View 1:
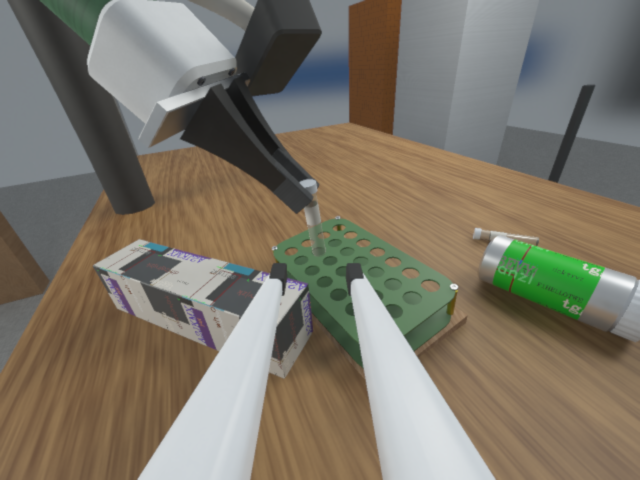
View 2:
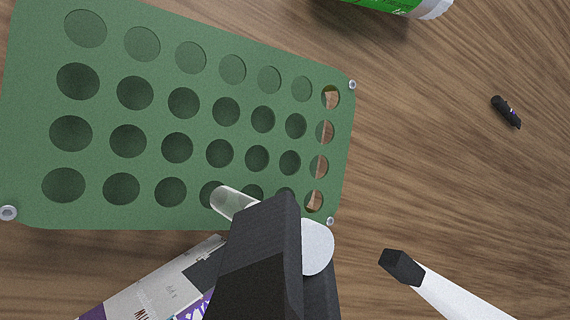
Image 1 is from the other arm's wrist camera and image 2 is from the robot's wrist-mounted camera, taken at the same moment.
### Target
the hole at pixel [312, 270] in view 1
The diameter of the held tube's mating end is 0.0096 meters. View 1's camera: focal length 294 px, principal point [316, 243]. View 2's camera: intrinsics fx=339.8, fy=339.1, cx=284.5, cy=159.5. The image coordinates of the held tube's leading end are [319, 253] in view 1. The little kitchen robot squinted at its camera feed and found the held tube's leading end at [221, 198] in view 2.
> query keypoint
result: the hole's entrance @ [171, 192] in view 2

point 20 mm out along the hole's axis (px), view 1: [308, 250]
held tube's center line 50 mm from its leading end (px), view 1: [308, 191]
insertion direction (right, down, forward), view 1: [0.15, 0.81, 0.57]
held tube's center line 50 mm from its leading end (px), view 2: [299, 241]
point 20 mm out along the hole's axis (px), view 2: [184, 203]
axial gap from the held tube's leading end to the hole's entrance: 22.6 mm
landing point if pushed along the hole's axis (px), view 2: [201, 187]
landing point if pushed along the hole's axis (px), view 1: [323, 276]
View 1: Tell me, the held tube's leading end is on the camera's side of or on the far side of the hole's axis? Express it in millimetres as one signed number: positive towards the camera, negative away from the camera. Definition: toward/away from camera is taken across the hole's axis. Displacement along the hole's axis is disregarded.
9.5
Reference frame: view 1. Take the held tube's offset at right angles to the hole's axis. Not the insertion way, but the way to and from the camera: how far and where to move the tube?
9.5 mm farther from the camera
